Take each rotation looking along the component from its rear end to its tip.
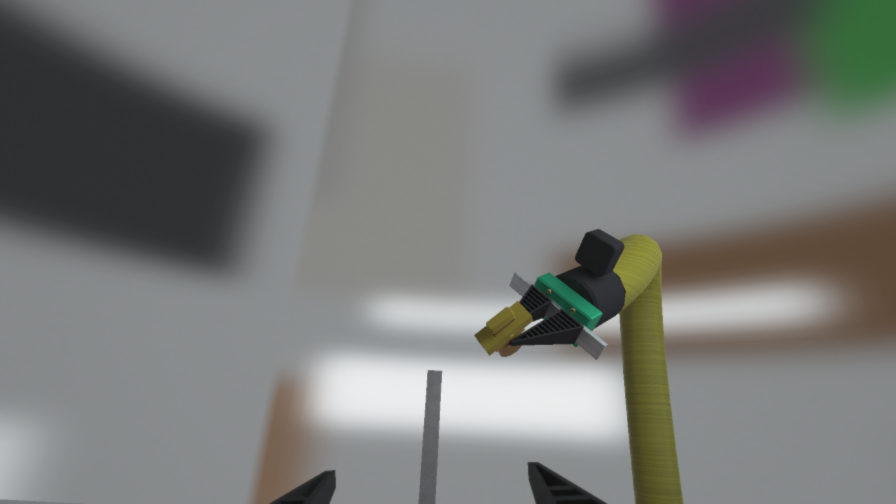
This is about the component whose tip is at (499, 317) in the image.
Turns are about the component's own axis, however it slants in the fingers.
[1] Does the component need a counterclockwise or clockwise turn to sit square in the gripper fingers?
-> Clockwise
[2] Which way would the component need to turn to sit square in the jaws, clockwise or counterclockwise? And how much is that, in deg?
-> 6° clockwise
